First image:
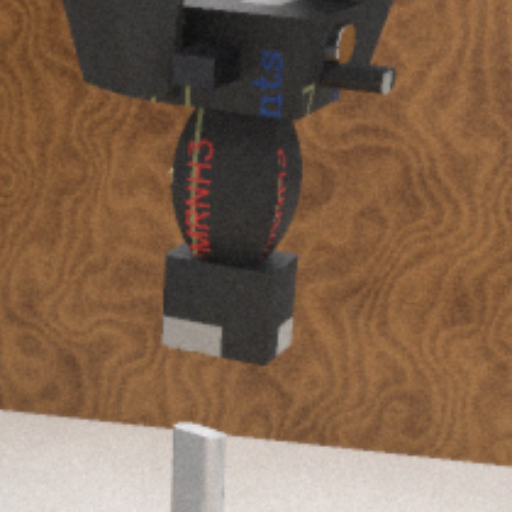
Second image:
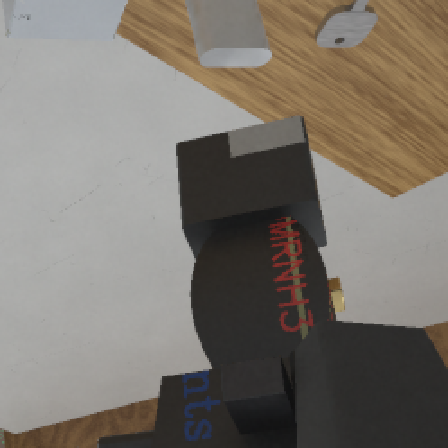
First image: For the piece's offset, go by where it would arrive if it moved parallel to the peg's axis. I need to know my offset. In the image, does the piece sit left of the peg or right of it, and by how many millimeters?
Right of it, 3 mm
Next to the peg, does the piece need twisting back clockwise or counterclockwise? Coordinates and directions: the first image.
clockwise
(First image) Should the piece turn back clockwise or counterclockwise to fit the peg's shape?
clockwise
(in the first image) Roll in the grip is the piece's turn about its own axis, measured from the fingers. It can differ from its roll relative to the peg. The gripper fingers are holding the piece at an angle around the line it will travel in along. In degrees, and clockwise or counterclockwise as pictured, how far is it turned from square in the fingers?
28 degrees, counterclockwise
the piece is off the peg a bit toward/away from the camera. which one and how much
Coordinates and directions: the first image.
away, 3 mm
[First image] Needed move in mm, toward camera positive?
3 mm
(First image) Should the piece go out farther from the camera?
No
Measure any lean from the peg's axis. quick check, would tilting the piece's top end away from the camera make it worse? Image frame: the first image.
no
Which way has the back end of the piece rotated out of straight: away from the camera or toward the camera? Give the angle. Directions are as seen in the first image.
Toward the camera, 11°
